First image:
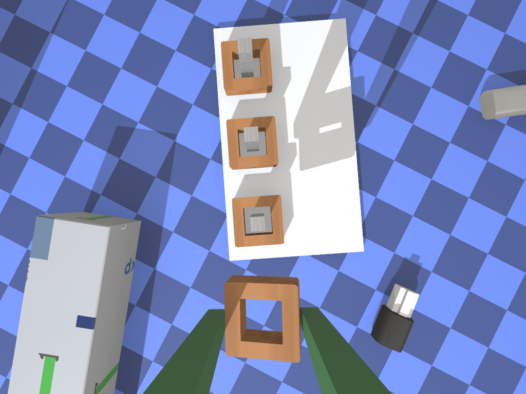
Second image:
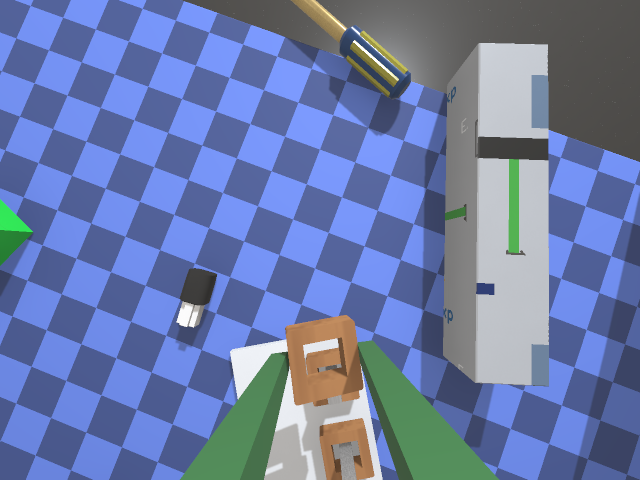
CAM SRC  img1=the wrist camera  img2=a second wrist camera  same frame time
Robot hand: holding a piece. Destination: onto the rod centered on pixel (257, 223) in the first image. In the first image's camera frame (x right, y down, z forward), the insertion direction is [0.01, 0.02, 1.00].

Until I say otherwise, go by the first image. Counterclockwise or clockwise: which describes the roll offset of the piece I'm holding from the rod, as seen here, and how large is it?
Clockwise, 3°.
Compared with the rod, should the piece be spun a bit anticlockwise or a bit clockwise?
anticlockwise
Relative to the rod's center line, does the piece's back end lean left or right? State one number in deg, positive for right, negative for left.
-10
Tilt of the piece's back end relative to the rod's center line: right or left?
Left
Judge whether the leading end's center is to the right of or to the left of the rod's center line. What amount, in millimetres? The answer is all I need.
3.2 mm right
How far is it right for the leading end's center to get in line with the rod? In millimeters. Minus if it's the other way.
-3.2
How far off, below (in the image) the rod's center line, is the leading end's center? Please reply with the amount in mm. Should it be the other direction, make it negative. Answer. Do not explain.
33.5
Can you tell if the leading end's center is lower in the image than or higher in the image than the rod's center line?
Lower
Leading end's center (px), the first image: (264, 310)
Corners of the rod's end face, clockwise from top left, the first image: (249, 217), (264, 216), (265, 230), (250, 231)
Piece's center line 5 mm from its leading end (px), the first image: (262, 316)
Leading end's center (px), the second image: (321, 352)
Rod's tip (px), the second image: (334, 396)
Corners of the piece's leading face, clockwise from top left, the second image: (284, 325), (347, 314), (356, 378), (293, 393)
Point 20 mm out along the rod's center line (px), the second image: (336, 423)
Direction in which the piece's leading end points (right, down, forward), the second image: [-0.17, 0.07, 0.98]
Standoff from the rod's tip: 24.1 mm
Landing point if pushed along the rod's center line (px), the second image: (321, 333)
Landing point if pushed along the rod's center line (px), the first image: (264, 290)
